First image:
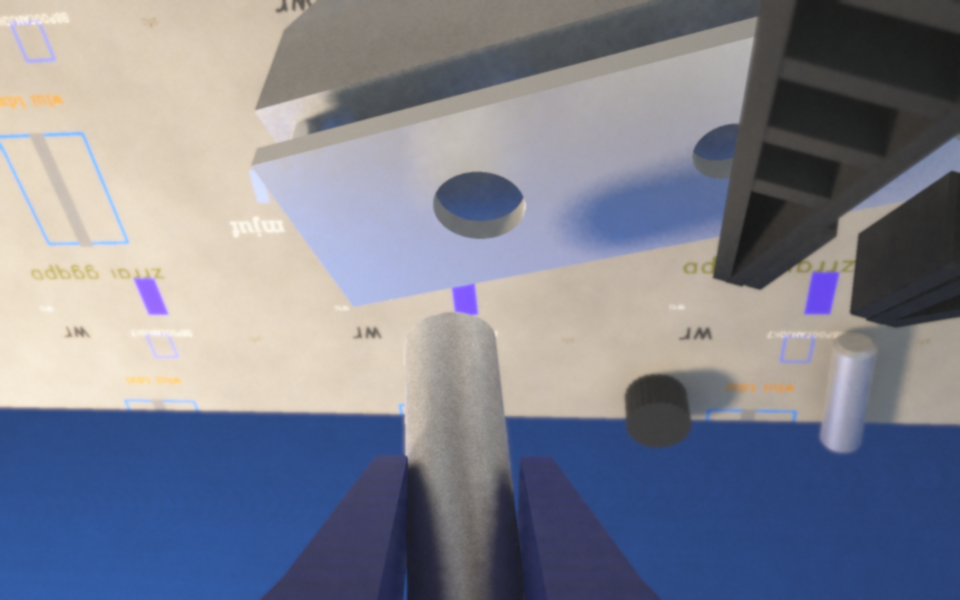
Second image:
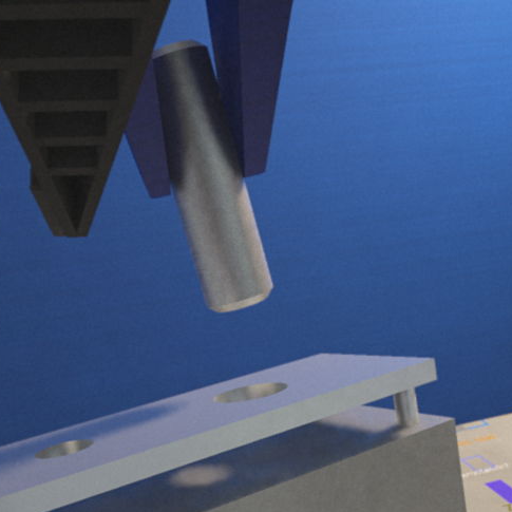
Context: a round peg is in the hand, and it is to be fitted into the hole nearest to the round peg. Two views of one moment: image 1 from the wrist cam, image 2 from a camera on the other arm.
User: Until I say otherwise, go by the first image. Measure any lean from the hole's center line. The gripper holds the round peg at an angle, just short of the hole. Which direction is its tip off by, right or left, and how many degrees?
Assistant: Left, 6 degrees

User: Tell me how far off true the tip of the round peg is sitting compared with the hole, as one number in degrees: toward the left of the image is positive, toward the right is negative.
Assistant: 6°

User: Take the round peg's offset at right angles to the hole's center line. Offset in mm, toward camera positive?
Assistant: -15 mm

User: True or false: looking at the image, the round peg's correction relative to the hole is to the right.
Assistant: True

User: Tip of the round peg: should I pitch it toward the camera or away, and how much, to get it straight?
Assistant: Toward, 3°

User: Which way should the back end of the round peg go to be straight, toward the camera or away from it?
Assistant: Away from the camera, by 3°.
